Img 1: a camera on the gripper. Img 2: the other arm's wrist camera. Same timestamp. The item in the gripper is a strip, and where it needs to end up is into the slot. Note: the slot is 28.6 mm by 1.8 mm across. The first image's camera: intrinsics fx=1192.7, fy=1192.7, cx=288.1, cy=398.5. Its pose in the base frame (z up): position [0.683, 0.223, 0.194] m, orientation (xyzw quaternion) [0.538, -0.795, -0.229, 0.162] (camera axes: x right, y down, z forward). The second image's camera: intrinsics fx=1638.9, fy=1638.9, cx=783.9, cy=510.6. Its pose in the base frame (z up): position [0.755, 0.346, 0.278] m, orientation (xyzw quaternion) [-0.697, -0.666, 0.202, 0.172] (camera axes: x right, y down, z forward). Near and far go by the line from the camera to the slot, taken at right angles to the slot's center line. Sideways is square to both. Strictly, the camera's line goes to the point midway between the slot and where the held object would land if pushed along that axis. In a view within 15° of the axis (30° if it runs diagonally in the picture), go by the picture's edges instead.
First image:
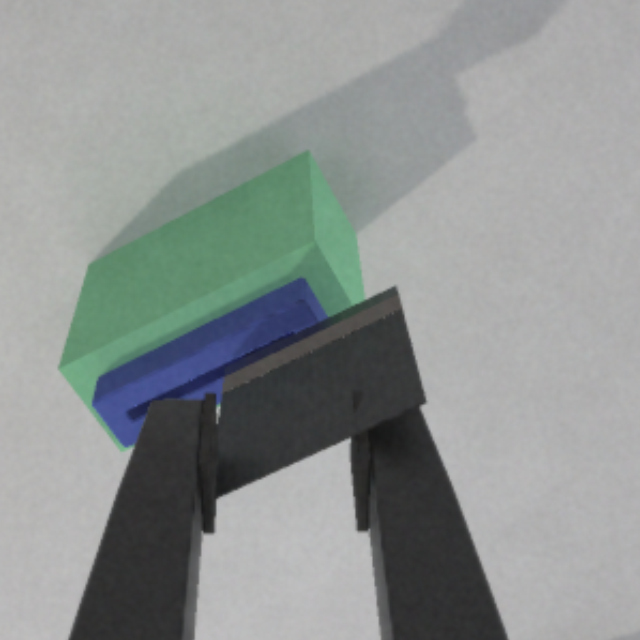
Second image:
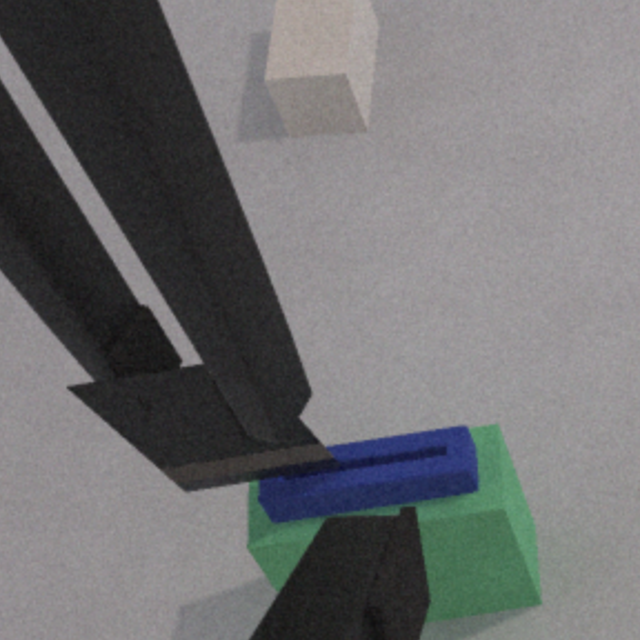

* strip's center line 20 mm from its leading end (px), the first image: [312, 381]
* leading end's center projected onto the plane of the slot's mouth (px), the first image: [310, 324]
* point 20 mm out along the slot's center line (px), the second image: [329, 396]
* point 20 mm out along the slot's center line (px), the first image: [204, 456]
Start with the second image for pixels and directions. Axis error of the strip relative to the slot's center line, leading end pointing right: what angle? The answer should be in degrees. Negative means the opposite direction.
6.8
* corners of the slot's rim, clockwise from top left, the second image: [280, 470], [445, 445], [446, 453], [280, 479]
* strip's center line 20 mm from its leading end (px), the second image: [214, 430]
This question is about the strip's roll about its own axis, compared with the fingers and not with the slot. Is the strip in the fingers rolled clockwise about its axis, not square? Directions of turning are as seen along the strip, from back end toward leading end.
no
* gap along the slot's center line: 1.0 mm
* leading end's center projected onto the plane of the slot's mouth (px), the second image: [265, 481]
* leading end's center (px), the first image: [310, 328]
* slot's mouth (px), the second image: [363, 462]
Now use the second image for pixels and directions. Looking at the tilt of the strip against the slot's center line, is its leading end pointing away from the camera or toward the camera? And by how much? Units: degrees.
6.5° away
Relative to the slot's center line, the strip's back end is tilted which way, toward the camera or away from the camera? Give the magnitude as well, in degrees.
6.5° toward
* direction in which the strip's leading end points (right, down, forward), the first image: [0.00, -0.39, 0.92]
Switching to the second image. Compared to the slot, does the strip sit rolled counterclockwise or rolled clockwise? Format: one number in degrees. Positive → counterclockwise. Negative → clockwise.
-1.5
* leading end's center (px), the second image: [263, 478]
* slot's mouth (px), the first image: [211, 377]
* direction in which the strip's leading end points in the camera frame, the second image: [0.09, 0.37, 0.93]
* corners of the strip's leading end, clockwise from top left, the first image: [229, 364], [391, 287], [393, 290], [231, 367]
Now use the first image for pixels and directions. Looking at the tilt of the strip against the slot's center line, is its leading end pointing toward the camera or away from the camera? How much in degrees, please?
9.3° away
